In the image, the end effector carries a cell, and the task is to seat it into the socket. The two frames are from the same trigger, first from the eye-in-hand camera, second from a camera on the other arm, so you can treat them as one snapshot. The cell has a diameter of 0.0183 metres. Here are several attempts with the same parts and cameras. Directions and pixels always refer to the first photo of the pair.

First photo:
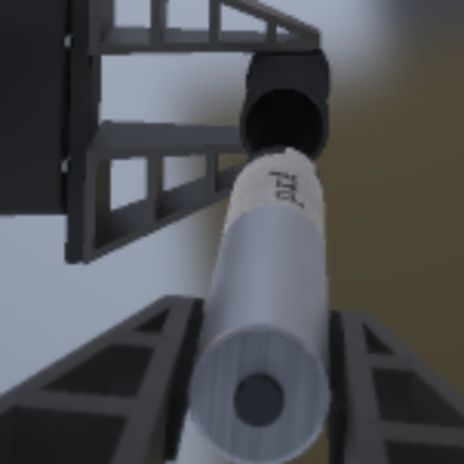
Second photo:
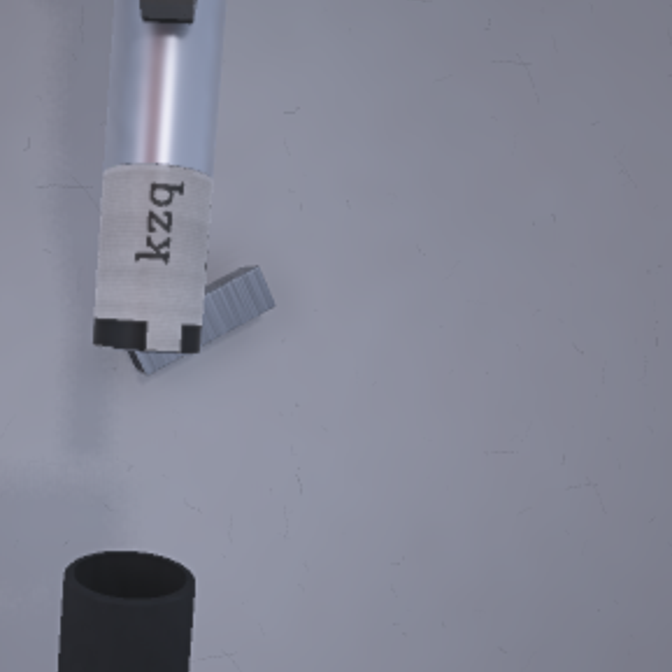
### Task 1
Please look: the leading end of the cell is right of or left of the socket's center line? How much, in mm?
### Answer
0.0 mm
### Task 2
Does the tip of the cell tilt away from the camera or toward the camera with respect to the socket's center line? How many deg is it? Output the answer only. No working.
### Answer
0°
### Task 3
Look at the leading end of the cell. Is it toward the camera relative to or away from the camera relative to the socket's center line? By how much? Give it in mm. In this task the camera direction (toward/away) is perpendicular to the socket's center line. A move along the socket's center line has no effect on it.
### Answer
0.0 mm

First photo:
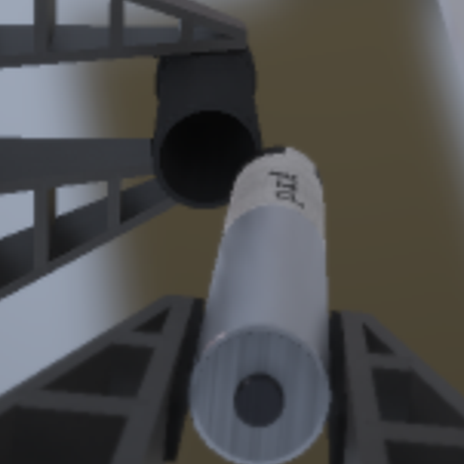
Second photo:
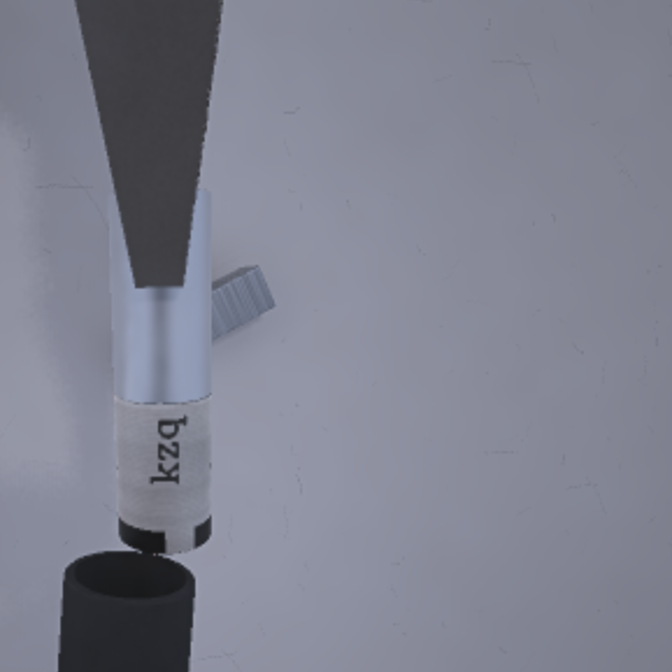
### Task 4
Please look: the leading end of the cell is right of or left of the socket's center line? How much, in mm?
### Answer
Right, 13.5 mm
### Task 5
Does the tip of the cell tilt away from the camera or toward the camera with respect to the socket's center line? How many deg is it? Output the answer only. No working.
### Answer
Away, 6°
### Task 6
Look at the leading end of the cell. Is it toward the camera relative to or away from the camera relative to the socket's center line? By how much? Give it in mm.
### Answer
Away, 8.1 mm

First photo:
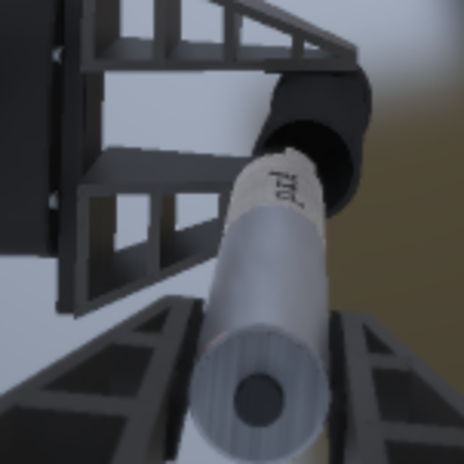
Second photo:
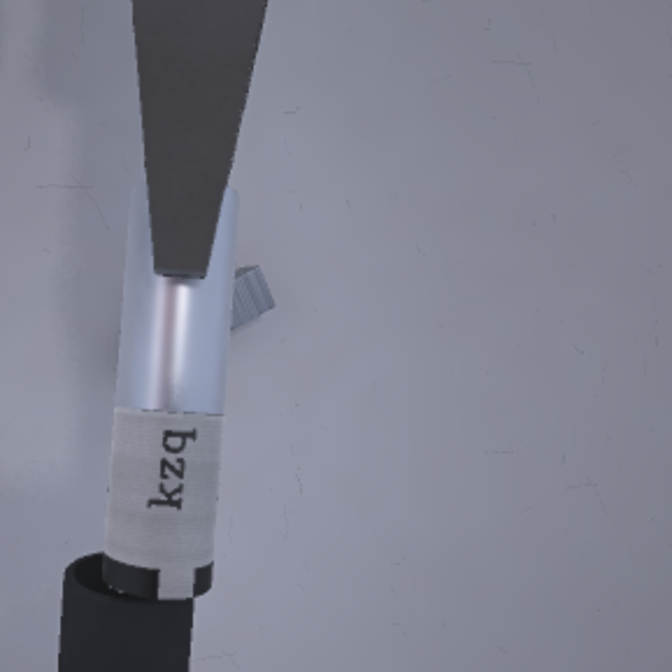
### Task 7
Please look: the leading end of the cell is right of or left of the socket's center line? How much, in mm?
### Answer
Left, 4.0 mm
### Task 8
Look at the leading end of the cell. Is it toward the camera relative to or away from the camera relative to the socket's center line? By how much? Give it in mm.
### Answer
Away, 5.7 mm
